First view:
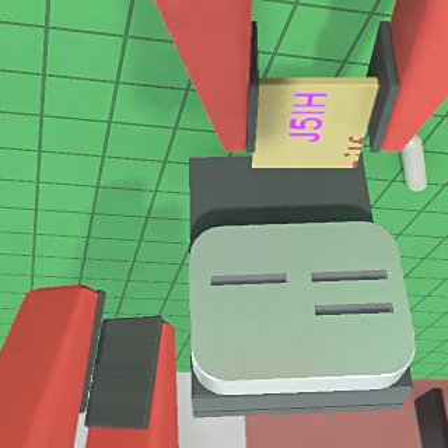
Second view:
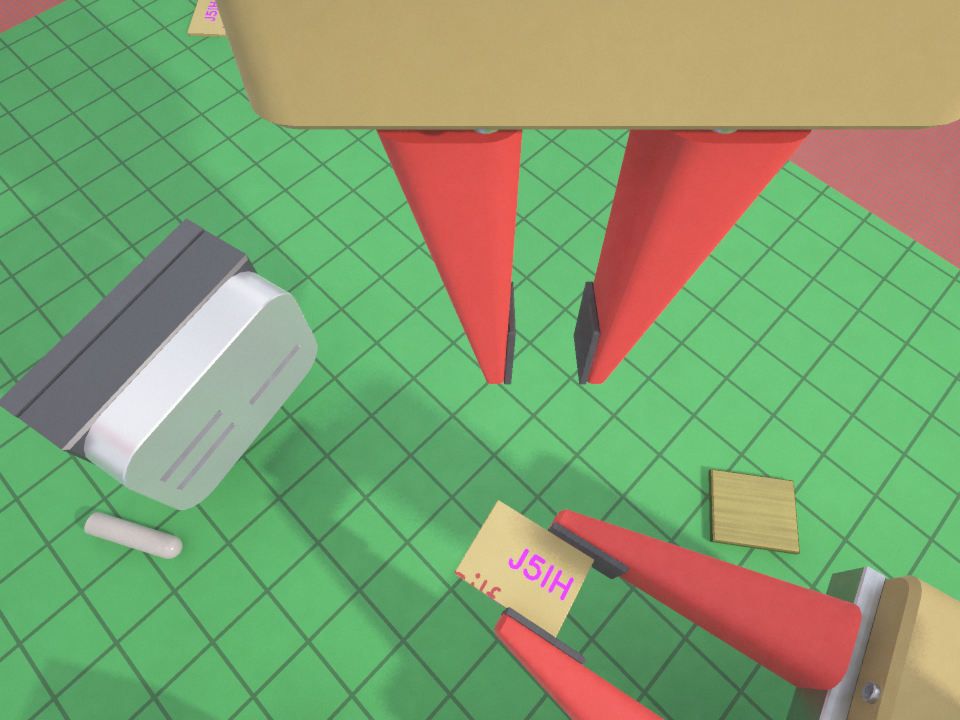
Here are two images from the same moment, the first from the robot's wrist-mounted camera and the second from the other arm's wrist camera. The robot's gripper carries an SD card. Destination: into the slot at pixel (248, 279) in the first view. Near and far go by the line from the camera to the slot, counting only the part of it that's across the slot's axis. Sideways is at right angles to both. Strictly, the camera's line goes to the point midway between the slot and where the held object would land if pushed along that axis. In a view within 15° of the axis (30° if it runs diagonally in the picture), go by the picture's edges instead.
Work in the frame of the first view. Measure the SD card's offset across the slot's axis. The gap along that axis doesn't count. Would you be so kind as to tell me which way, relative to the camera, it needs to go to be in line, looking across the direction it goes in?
Away from the camera

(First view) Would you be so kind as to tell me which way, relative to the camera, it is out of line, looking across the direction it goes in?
Toward the camera

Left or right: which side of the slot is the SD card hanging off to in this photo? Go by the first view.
right

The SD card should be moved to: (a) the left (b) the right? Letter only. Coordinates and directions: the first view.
a

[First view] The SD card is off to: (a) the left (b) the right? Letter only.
b

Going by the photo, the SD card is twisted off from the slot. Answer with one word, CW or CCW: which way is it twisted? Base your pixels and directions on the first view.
CW

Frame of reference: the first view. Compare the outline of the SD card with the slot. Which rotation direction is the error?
Clockwise

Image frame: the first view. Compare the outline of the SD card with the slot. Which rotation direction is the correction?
Counterclockwise
